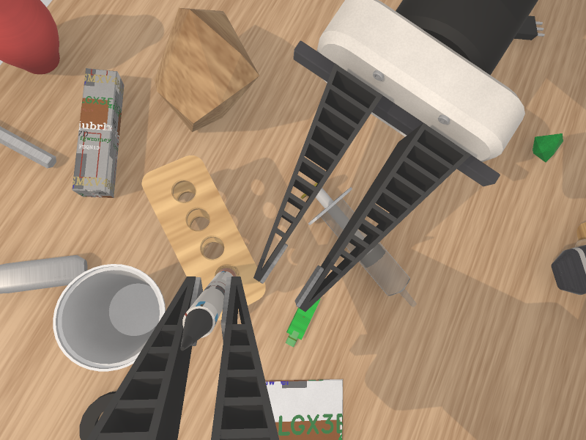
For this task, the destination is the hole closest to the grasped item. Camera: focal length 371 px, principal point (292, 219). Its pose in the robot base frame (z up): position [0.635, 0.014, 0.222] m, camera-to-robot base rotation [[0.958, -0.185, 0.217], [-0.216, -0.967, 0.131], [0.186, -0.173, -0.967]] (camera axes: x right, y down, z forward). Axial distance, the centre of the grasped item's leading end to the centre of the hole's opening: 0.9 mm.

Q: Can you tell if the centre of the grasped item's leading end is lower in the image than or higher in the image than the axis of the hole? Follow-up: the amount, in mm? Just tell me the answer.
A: 0 mm
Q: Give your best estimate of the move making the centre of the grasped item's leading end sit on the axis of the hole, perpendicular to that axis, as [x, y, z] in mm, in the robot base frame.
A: [0.6, 0.3, 0.0]
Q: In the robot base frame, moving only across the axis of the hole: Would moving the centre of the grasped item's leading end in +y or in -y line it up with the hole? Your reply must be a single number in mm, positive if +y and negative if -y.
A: 0
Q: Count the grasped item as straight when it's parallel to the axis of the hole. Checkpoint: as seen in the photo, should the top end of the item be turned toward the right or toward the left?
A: right
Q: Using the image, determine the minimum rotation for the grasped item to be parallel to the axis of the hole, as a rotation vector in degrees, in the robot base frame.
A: [-10, 9, 0]
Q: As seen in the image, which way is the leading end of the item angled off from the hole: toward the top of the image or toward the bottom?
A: top
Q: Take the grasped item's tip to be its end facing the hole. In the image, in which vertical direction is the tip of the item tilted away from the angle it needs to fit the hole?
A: Up
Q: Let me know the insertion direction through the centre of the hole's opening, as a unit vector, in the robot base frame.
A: [0.00, 0.00, -1.00]
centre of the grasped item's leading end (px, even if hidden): (226, 277)
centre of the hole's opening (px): (227, 276)
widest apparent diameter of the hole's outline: 23 px
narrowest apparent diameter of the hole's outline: 23 px
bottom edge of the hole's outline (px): (227, 288)
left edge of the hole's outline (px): (215, 276)
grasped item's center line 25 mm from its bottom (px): (219, 288)
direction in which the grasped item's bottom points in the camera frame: [-0.07, -0.03, 1.00]
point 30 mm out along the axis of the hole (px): (228, 274)
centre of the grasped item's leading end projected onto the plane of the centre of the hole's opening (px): (226, 277)
